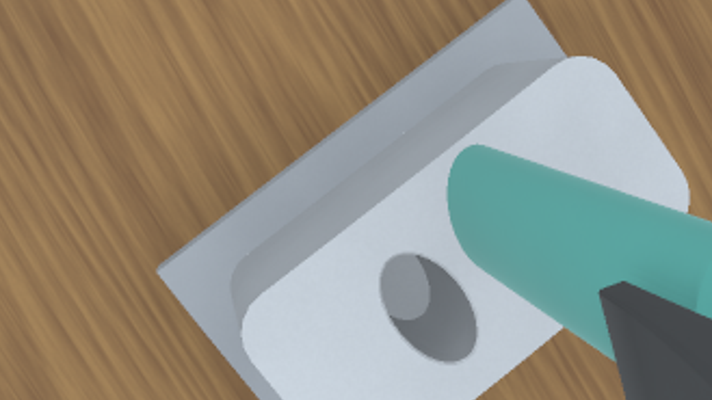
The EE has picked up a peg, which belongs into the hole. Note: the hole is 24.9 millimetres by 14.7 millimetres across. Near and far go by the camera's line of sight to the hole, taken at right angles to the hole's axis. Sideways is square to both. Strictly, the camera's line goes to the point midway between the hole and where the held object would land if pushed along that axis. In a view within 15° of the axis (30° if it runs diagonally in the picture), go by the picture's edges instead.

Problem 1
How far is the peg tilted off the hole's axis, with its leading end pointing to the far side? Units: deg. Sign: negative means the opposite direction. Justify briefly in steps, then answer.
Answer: If it were straight, the peg would be seen about 17° from end-on
It's seen about 20° from end-on
Its back end leans 20 - 17 = 3° to the far side, so its leading end points to the near side
So: -3

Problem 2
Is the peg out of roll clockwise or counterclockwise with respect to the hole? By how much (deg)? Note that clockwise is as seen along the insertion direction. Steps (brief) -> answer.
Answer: Across its leading end, its midline runs from (471, 146) to (504, 271)
Matched to the hole, that would run from (450, 157) to (524, 260)
So it's rolled about 21° clockwise
So: clockwise, 21°
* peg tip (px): (487, 209)
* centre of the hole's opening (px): (430, 309)
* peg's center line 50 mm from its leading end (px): (597, 266)
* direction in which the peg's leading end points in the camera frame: [-0.22, -0.06, 0.97]
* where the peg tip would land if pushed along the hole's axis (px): (469, 203)
